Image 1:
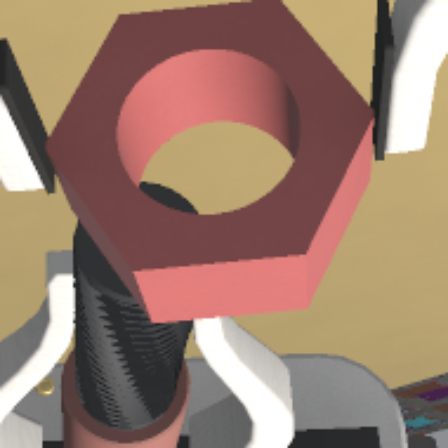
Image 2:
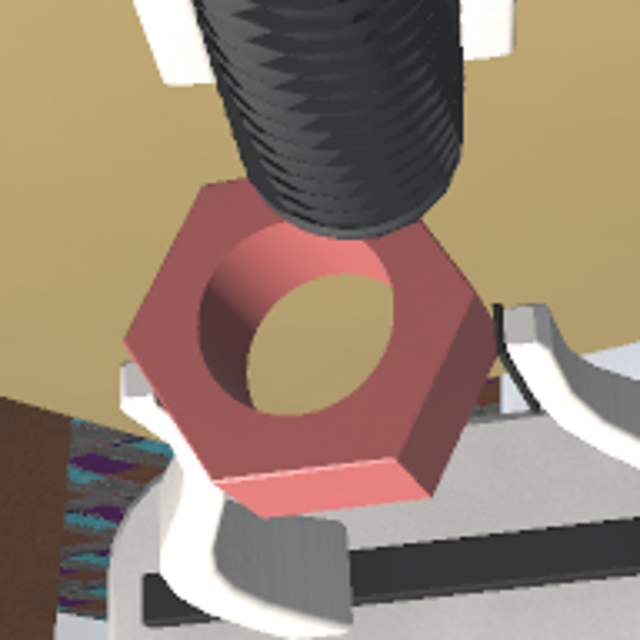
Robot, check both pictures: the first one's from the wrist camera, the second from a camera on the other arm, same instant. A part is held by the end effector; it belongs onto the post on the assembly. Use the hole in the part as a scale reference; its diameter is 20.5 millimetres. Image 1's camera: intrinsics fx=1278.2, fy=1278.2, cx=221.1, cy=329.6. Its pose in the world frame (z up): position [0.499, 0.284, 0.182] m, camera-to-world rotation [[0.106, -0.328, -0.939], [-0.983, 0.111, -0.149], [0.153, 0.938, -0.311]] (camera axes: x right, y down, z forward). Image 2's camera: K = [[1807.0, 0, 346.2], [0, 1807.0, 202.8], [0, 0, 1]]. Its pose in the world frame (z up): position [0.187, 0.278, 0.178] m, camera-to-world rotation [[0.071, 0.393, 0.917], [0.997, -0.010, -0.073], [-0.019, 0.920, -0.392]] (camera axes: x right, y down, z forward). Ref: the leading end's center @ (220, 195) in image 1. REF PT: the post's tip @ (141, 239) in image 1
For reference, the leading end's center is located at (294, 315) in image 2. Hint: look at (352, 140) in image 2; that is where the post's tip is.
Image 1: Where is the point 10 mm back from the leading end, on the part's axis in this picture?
(213, 158)
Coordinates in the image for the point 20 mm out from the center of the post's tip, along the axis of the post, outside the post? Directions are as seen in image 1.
(148, 176)
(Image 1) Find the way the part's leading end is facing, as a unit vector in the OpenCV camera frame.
[0.07, 0.33, 0.94]
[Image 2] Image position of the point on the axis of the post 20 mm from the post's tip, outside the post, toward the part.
(366, 223)
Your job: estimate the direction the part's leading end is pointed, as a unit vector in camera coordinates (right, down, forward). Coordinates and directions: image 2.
[-0.25, -0.36, -0.90]
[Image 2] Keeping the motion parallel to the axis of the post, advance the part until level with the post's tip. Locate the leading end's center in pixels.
(263, 215)
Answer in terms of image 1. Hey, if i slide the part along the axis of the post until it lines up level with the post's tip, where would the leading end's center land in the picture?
(200, 279)
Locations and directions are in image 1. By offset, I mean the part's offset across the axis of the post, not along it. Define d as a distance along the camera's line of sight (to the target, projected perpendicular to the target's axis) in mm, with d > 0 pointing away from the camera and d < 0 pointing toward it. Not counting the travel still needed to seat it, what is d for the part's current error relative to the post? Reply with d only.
-4.5
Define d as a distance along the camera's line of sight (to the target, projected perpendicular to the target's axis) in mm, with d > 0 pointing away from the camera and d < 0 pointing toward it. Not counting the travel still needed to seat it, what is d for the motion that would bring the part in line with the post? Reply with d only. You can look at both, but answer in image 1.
4.5
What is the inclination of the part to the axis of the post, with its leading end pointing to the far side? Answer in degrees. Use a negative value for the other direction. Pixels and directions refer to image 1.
2
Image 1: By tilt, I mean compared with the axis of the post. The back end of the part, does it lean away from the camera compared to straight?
No
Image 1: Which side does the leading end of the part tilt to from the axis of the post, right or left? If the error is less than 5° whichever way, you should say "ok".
right
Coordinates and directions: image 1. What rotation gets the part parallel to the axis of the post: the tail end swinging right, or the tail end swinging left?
right
